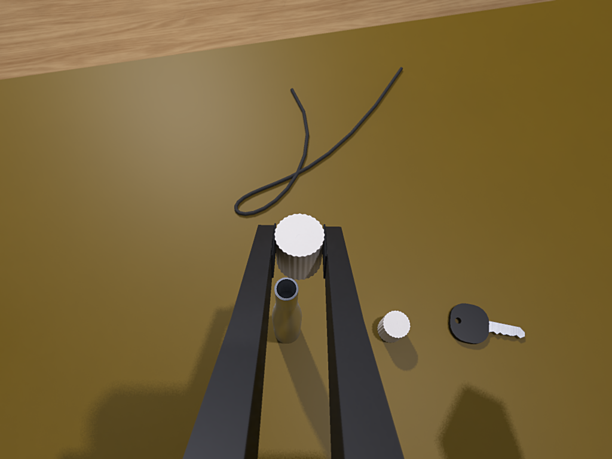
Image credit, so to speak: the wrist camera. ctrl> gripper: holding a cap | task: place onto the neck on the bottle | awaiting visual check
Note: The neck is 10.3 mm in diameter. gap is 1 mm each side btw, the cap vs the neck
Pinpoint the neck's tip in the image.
(286, 288)
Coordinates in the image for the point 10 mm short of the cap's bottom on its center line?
(299, 246)
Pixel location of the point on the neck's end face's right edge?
(298, 288)
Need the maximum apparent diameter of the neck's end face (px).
24
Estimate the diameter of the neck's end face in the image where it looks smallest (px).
23
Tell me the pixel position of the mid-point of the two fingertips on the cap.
(299, 234)
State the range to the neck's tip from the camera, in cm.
17.8 cm
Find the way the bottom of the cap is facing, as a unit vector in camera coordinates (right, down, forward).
[-0.02, 0.52, 0.85]
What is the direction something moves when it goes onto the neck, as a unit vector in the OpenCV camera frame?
[-0.04, 0.41, 0.91]
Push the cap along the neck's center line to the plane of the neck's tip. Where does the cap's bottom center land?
(297, 284)
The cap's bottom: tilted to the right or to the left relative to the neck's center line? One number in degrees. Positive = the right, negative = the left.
1
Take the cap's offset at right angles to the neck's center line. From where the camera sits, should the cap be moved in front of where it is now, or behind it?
in front
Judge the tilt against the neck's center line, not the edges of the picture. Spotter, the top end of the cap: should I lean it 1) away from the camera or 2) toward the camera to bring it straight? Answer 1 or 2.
2
